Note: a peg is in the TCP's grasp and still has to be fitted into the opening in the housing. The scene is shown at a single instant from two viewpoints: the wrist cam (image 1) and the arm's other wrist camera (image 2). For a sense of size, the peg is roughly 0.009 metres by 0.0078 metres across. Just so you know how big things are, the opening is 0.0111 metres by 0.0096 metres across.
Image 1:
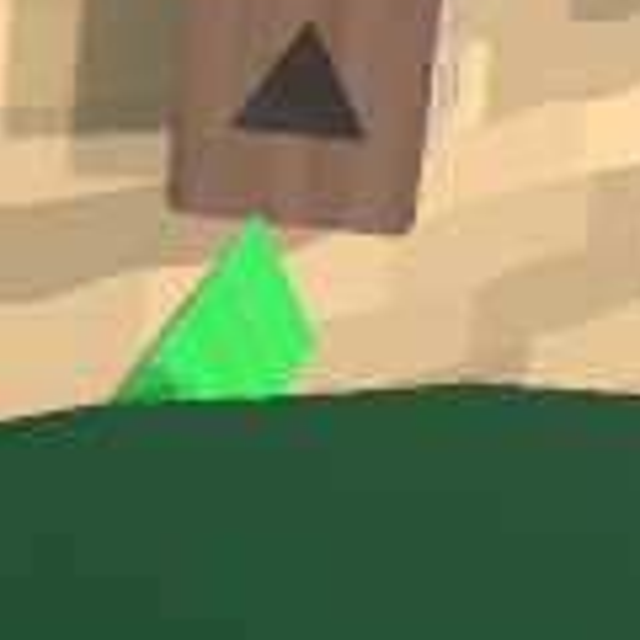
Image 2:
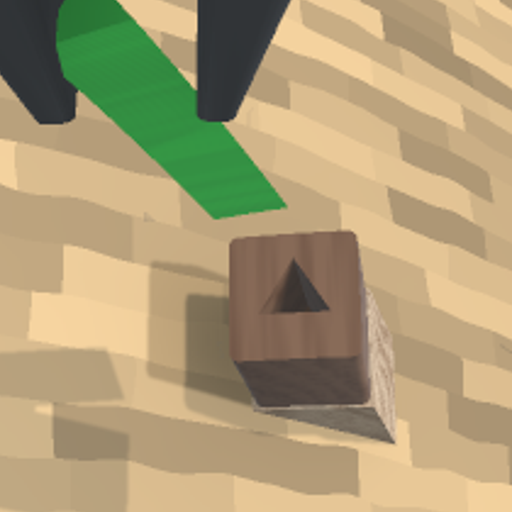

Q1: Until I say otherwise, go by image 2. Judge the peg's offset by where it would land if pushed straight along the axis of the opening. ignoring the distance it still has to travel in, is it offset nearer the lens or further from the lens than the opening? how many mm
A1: nearer the lens, 2.8 mm
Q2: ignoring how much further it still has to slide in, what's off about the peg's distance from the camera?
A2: it's too close
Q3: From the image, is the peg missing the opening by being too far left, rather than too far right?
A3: Yes
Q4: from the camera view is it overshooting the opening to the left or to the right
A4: to the left
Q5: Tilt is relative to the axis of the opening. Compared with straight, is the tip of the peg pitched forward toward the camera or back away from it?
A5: The tip is pitched back away from the camera.
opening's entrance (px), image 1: x=302, y=95
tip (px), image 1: x=249, y=288
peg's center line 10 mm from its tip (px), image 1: x=200, y=357
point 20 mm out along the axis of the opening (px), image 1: x=279, y=172
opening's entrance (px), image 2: x=294, y=294
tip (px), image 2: x=250, y=194
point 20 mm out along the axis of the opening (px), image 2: x=272, y=231
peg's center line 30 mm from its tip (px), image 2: x=132, y=61
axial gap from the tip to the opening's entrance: 34.7 mm
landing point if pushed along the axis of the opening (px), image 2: x=292, y=311
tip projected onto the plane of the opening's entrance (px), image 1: x=295, y=132
